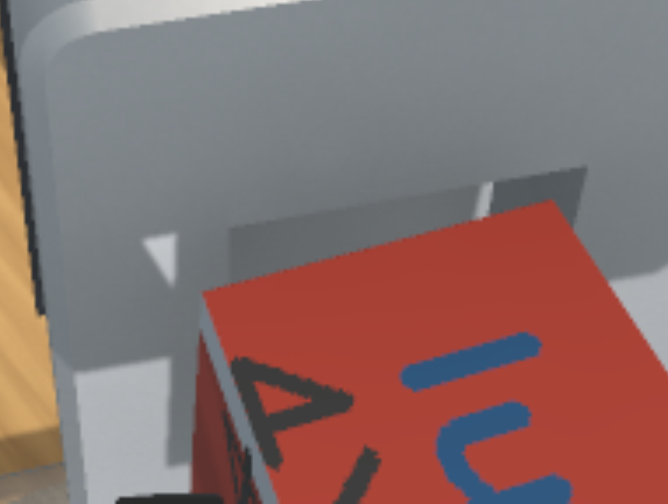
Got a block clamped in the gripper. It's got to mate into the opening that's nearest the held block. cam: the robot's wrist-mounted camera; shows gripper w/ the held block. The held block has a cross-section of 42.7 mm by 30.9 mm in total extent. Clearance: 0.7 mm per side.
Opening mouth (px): (392, 341)
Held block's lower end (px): (356, 392)
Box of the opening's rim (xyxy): [226, 165, 588, 491]
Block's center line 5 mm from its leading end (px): (381, 449)
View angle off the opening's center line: 62 deg
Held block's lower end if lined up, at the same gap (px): (416, 406)
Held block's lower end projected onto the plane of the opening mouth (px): (335, 327)
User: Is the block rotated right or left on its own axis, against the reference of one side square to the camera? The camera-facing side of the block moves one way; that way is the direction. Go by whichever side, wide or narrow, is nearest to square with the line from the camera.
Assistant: Right
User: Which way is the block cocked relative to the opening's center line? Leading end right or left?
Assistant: Left
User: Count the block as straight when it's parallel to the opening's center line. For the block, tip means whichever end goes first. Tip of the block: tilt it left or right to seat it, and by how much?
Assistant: Right by 6°
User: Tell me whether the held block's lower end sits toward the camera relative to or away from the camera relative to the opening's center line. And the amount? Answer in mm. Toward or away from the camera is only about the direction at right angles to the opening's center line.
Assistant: 5.5 mm toward
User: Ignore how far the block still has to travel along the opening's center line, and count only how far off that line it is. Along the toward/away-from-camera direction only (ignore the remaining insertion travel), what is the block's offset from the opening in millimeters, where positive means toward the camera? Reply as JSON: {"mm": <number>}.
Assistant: {"mm": 5.5}
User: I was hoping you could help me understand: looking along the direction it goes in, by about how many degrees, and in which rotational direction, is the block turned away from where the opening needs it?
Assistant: 3° clockwise
